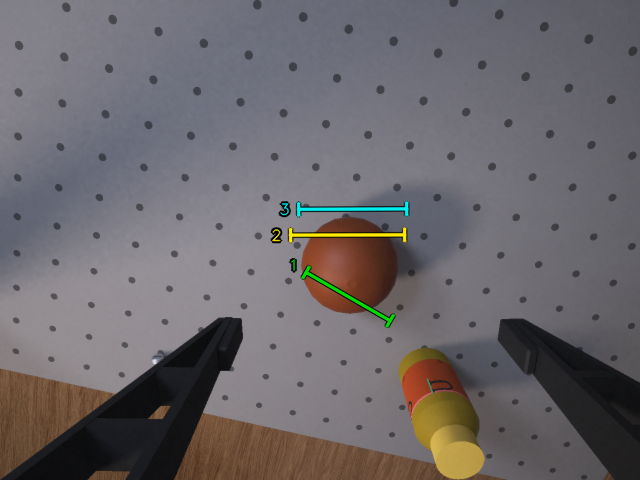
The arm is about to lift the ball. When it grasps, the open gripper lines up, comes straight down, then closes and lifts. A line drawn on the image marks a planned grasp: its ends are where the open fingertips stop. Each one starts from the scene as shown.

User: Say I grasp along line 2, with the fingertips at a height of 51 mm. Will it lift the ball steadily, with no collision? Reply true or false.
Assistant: false

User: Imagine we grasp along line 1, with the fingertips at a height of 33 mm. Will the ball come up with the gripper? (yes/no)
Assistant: no
